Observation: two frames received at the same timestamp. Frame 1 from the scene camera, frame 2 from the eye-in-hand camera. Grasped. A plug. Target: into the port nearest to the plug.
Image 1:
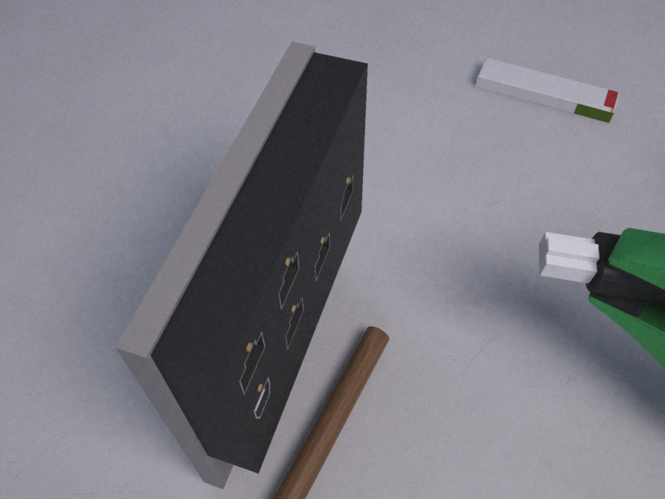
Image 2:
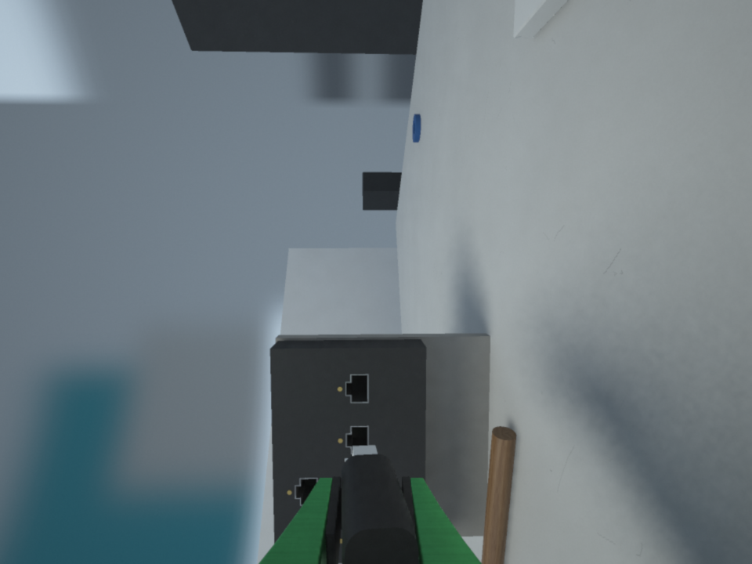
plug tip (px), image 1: (542, 253)
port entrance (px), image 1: (346, 198)
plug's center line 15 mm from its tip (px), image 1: (592, 261)
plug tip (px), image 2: (363, 466)
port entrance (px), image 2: (359, 388)
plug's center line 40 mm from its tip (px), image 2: (377, 548)
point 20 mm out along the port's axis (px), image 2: (359, 406)
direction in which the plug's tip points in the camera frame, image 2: [-0.09, 0.09, 0.99]
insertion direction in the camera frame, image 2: [-0.04, -0.07, 1.00]
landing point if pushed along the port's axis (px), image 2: (363, 390)
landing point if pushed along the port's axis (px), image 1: (346, 203)

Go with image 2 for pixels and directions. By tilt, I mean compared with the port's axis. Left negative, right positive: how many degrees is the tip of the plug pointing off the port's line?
-3°

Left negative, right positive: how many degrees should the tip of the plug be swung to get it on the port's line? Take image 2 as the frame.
3°

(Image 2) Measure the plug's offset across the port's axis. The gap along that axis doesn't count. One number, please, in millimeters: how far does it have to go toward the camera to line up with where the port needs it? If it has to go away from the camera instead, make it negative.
+1 mm

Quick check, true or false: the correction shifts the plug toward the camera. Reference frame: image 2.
True

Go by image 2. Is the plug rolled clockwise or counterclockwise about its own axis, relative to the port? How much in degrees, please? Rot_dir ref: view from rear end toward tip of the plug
0°

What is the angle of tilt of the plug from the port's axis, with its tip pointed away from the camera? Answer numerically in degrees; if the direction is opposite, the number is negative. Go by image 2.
9

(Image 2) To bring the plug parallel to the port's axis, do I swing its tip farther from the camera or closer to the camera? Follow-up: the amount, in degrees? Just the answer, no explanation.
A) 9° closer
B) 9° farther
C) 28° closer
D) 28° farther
A

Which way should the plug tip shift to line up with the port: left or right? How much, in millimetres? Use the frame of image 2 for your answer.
left, 2 mm

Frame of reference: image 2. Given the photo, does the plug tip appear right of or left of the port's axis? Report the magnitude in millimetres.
right, 2 mm

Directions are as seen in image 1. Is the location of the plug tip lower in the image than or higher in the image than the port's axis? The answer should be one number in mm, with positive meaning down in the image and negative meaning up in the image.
2

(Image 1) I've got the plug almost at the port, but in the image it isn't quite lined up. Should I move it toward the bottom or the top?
top
